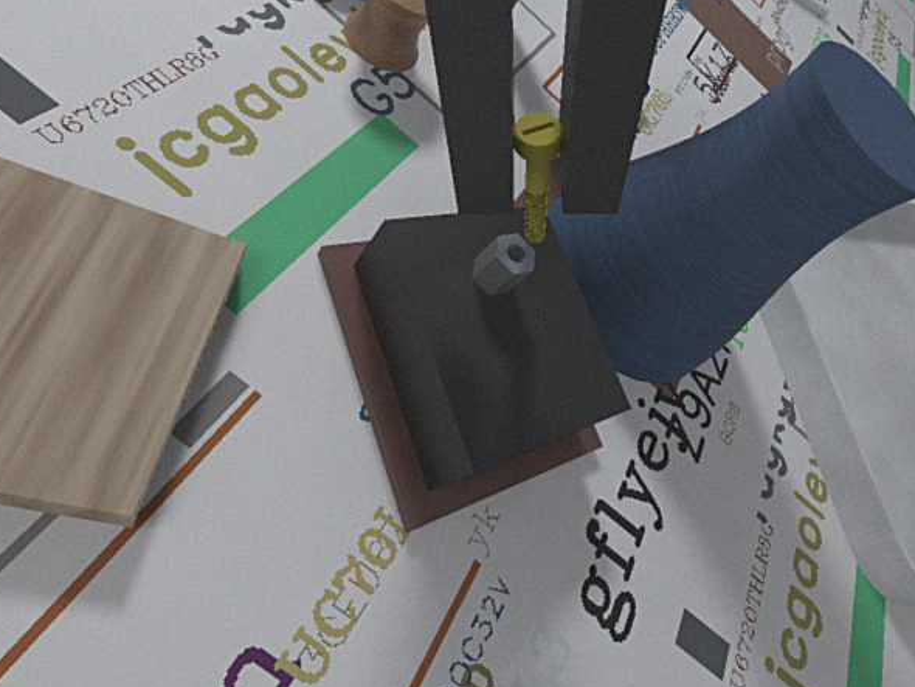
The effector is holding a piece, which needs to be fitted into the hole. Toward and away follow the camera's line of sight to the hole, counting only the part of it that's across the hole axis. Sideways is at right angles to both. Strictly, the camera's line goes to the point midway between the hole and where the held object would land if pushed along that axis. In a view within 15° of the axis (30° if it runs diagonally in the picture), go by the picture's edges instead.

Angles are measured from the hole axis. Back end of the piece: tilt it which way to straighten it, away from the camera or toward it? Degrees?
Away from the camera, 20°
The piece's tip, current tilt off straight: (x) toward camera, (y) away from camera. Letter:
y
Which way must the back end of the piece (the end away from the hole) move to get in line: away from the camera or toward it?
Away from the camera
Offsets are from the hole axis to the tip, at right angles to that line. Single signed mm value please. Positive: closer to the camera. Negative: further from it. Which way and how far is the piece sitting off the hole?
-6.0
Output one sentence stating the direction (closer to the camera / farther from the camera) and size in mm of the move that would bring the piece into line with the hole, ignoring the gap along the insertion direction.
Move it 6.0 mm closer to the camera.
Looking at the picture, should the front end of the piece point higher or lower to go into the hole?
higher
